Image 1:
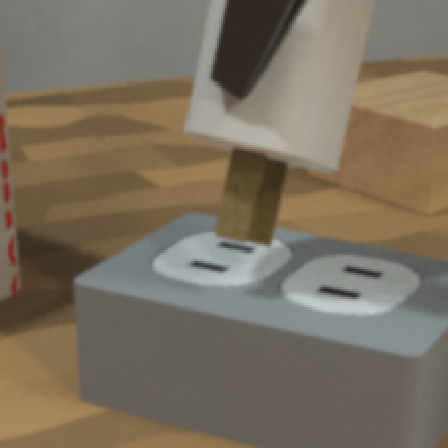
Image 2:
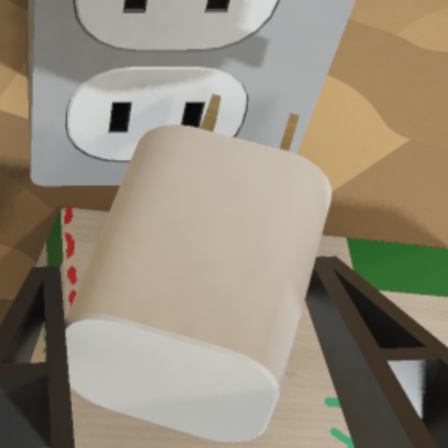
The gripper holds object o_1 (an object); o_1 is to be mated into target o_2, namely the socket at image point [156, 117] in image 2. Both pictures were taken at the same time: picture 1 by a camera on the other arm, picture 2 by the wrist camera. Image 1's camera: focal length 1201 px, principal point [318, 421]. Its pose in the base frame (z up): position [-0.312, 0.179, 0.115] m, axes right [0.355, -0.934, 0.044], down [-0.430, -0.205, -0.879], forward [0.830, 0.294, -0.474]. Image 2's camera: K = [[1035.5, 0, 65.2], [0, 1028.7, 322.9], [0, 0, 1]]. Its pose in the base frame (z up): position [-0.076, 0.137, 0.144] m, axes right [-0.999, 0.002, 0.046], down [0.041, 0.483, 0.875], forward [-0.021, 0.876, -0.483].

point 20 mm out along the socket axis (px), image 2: [166, 210]
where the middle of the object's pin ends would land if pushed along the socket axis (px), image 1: [242, 288]
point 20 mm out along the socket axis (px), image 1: [223, 161]
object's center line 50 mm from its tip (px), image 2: [168, 369]
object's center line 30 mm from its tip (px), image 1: [276, 84]
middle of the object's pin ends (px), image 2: [253, 116]
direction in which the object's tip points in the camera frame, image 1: [-0.22, 0.96, 0.15]
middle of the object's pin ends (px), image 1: [243, 242]
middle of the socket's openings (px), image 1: [223, 256]
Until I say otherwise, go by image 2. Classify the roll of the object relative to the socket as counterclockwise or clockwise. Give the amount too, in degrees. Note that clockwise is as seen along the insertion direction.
counterclockwise, 2 degrees
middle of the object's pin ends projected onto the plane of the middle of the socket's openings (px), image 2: [245, 72]
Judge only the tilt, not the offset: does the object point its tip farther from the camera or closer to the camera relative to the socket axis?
farther
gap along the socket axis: 9 mm
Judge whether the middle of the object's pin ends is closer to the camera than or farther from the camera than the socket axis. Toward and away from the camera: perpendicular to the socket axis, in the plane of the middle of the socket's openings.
closer
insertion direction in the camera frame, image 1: [-0.04, 0.88, 0.47]
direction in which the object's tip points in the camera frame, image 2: [0.32, -0.80, 0.50]
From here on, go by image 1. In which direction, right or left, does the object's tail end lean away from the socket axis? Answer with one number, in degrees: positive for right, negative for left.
12
